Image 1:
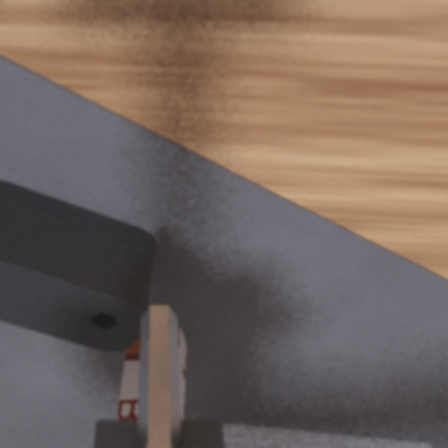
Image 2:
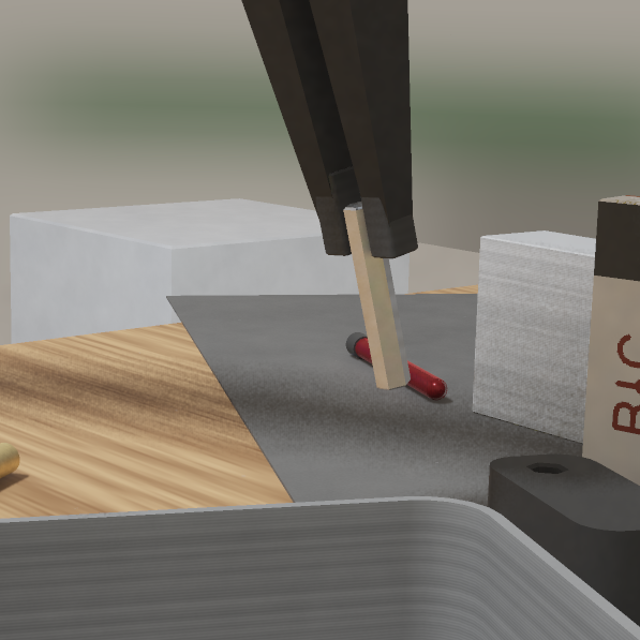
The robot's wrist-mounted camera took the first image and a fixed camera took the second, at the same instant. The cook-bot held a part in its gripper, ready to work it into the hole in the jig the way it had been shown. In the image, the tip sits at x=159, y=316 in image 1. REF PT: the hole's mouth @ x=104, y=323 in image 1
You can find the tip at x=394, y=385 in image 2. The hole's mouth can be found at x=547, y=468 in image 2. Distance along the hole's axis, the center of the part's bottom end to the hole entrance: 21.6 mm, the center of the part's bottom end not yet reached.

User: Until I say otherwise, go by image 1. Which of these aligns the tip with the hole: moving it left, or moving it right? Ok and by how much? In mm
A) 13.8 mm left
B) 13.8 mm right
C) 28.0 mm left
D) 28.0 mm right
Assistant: A
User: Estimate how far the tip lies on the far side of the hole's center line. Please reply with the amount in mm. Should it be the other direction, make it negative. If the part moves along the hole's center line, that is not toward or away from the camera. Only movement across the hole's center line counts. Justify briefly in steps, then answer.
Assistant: Image 1: tip at x=159, y=316, hole at x=104, y=323
Image 2: tip at x=394, y=385, hole at x=547, y=468
Let g be the gap along the axis, d the offset away from image 1's camera, and s the offset to the right in image 1
s ≈ 13.8 mm
In image 1 it looks -3.7 mm out along the axis: 0.82 g + 0.57 d - 0.02 s = -3.7
In image 2 it looks -36.6 mm across the axis (right is positive): 0.74 d - 0.67 s = -36.6
Solving: g = 21.5 mm, d = -37.0 mm
Answer: -37.0
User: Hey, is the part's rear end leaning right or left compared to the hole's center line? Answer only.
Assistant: right
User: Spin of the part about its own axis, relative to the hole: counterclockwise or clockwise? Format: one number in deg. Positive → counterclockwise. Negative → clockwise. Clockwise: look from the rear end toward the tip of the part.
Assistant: 23
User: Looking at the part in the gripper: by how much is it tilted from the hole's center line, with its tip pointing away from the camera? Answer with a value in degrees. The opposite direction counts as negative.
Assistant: 12
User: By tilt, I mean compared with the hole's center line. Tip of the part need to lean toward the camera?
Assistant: Yes
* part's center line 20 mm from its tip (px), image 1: x=159, y=382
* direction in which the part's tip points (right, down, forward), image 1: [0.00, -0.56, 0.83]
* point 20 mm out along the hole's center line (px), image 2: x=552, y=387
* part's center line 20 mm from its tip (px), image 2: x=379, y=303
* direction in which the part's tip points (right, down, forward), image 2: [0.18, 0.94, 0.28]
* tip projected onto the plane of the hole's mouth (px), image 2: x=390, y=474
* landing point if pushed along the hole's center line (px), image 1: x=166, y=247
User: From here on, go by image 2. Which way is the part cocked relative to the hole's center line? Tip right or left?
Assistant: right
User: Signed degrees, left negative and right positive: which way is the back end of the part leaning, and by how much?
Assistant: -12°
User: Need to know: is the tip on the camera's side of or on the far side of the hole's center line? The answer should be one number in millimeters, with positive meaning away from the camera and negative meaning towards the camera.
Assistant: -12.8
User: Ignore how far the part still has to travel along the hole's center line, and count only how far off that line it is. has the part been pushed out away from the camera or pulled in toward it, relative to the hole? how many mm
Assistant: pulled in toward the camera, 12.8 mm
